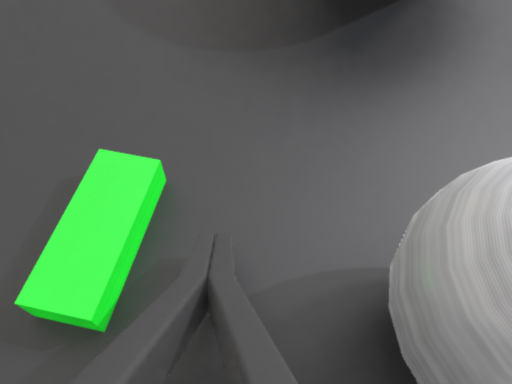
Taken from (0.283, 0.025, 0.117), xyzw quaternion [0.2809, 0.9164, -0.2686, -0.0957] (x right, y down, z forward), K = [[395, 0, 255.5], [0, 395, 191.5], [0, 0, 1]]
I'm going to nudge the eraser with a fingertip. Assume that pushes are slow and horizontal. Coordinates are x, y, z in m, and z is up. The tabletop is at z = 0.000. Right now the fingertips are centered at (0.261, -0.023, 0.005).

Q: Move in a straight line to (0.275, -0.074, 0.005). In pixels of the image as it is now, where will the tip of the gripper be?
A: (106, 161)

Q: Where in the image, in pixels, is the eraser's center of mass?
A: (101, 232)

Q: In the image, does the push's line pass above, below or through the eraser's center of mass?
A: Above it

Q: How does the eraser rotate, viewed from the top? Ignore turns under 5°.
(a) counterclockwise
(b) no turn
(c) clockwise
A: a

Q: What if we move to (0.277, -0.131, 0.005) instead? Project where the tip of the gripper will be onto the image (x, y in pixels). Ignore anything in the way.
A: (47, 72)

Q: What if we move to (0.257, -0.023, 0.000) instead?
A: (228, 249)
